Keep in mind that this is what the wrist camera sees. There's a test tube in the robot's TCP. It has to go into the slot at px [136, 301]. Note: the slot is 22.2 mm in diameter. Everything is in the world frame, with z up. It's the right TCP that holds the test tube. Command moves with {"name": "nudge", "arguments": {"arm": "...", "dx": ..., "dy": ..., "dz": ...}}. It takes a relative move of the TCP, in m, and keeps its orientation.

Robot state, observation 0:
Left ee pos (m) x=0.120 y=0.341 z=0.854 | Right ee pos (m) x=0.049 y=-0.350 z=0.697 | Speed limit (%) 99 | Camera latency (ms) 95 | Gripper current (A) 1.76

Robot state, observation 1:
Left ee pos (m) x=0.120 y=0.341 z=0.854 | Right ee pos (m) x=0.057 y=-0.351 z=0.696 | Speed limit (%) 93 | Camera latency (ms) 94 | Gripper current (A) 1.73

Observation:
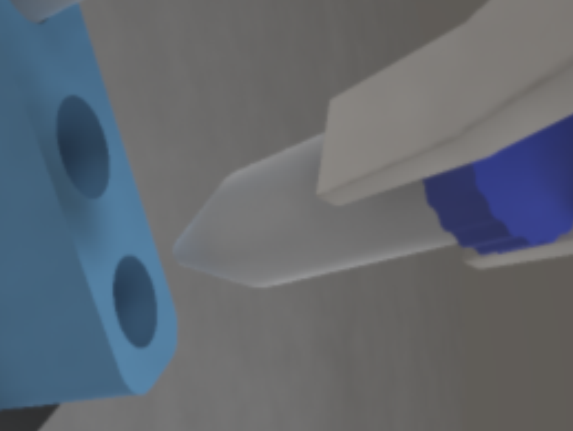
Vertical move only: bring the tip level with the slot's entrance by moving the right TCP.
{"name": "nudge", "arguments": {"arm": "right", "dx": 0.000, "dy": 0.000, "dz": -0.018}}
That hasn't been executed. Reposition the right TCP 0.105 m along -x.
{"name": "nudge", "arguments": {"arm": "right", "dx": -0.105, "dy": 0.000, "dz": 0.000}}
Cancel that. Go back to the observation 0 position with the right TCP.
{"name": "nudge", "arguments": {"arm": "right", "dx": -0.008, "dy": 0.001, "dz": 0.001}}
